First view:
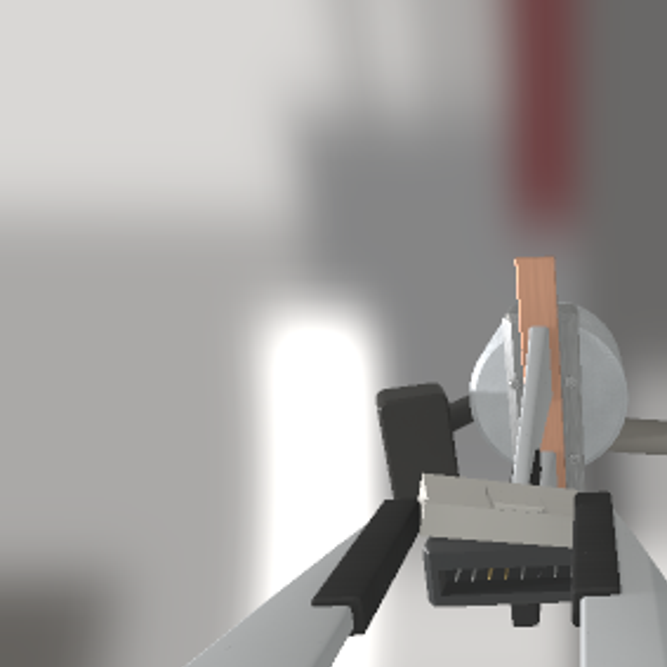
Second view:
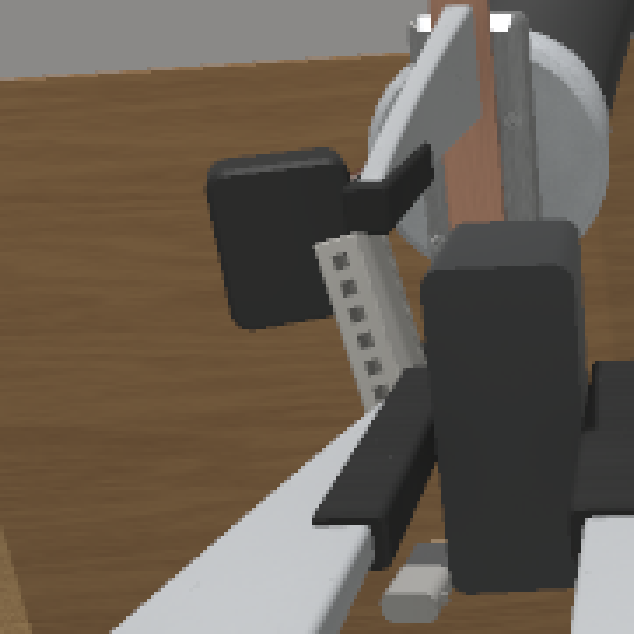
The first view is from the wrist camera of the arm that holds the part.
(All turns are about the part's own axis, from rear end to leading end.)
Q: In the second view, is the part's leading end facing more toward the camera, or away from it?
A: Toward
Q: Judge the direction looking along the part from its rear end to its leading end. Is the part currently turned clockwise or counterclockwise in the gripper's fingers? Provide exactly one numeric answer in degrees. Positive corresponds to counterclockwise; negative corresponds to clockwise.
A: -15
